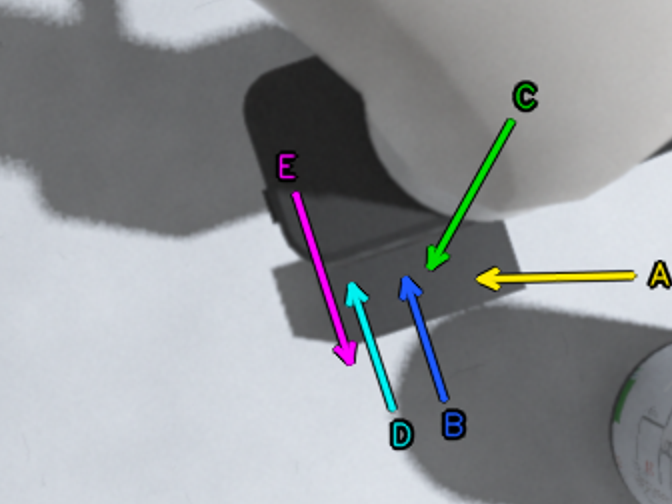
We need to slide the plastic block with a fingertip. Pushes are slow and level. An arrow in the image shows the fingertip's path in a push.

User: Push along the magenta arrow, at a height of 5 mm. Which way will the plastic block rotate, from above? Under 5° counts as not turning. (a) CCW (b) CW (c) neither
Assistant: a
